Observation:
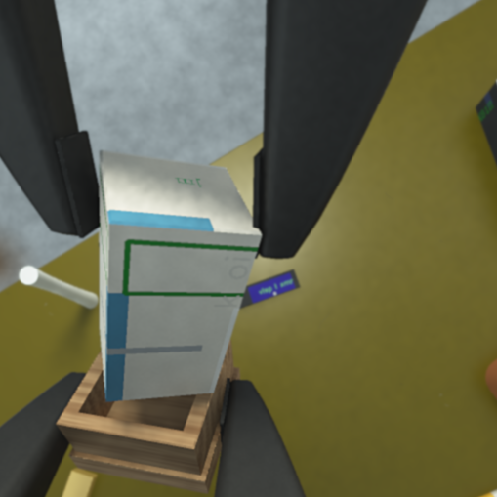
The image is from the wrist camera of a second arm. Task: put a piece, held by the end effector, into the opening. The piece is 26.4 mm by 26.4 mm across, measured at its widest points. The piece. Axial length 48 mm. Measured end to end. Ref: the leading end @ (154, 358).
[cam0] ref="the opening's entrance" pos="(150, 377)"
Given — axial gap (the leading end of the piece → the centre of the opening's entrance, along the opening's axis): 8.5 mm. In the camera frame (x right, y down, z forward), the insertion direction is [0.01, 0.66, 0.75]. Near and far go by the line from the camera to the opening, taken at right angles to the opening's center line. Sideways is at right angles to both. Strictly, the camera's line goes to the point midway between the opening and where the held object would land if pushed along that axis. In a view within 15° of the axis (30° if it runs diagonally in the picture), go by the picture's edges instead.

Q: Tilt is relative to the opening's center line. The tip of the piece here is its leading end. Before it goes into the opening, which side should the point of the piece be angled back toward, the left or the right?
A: It should be angled back toward the right.
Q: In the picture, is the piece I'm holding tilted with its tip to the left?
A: Yes
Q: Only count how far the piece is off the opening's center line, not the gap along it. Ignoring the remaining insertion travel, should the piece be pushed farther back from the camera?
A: Yes.
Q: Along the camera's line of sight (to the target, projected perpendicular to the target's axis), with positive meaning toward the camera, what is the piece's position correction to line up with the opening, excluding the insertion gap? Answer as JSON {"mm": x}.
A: {"mm": -1}
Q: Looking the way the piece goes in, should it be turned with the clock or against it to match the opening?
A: With it
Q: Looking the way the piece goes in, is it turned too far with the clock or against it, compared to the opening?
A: Against it
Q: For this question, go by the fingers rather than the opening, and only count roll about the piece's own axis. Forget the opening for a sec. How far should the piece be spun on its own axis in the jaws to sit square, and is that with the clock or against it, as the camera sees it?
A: 29.9 degrees with the clock
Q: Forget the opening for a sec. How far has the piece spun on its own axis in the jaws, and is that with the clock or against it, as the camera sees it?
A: 29.9 degrees against the clock
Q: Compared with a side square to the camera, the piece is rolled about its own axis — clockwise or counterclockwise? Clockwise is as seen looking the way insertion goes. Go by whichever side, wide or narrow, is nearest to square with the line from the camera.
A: counterclockwise
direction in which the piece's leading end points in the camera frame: [-0.27, 0.68, 0.68]
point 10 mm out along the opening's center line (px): (142, 354)
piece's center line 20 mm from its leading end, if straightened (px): (137, 303)
